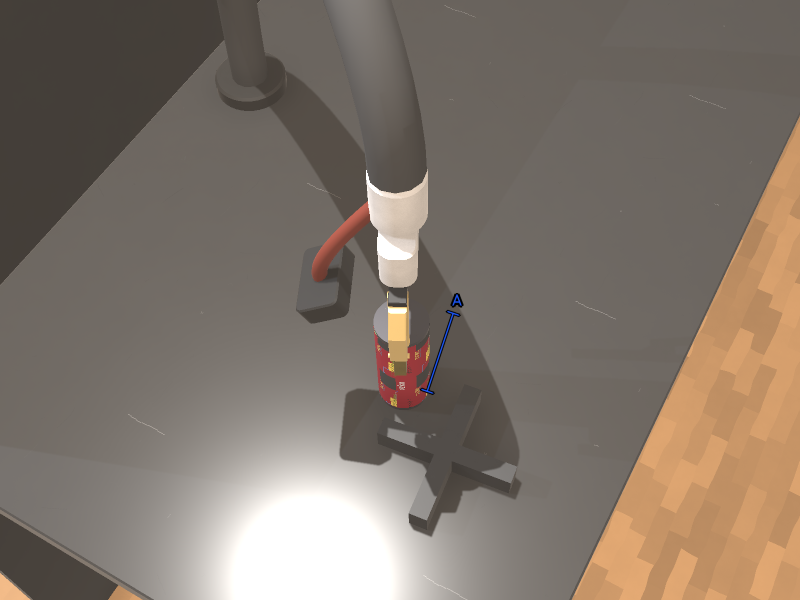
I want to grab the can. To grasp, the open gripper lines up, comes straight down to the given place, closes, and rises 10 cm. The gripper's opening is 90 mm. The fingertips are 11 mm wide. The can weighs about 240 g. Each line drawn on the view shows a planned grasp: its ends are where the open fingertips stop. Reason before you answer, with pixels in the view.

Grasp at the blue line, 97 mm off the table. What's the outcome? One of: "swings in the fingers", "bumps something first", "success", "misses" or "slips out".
Open fingertips: (427, 391) and (453, 313)
Way in: clear.
Between the pads: nothing. They close 6 mm to the side of it.
Answer: misses
